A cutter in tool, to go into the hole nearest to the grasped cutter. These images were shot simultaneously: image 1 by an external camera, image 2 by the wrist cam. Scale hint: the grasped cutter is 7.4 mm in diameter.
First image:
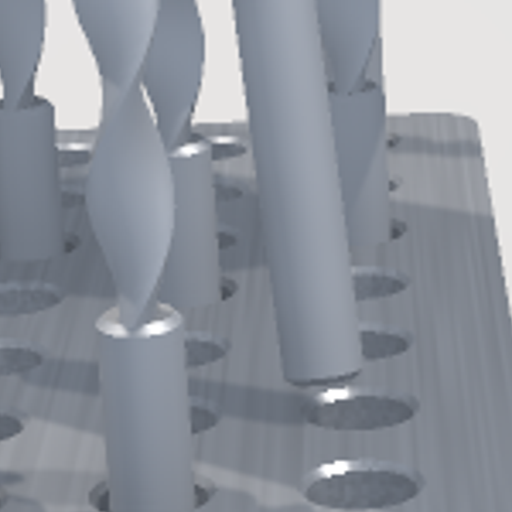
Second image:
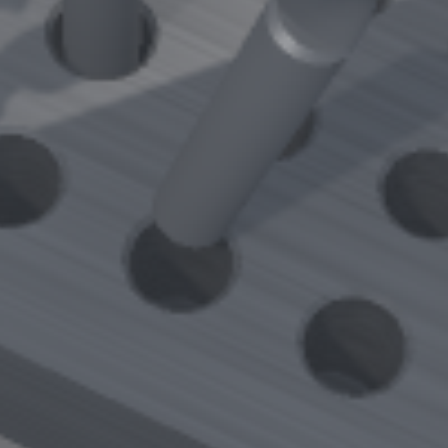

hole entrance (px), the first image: (360, 408)
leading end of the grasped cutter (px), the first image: (324, 380)
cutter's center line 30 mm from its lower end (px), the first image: (280, 50)
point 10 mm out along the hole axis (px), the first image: (354, 304)
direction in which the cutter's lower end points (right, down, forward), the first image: [0.14, 0.99, 0.10]
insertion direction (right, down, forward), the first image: [0.06, 0.95, 0.30]
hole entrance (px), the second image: (181, 259)
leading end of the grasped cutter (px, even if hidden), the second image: (190, 213)
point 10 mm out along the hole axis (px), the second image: (186, 211)
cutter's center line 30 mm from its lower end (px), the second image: (290, 57)
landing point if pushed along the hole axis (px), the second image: (188, 228)
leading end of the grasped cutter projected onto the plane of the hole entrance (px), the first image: (326, 413)

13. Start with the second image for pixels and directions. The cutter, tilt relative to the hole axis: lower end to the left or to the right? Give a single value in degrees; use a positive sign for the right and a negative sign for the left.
-12

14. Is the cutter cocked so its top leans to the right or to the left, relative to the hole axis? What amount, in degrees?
right, 12 degrees

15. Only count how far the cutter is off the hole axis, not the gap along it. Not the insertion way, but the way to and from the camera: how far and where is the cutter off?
3 mm too far from the camera

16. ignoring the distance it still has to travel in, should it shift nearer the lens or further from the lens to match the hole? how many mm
nearer the lens, 3 mm

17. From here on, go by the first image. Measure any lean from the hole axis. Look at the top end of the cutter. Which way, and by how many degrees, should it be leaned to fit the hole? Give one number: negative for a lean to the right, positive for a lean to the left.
-5°
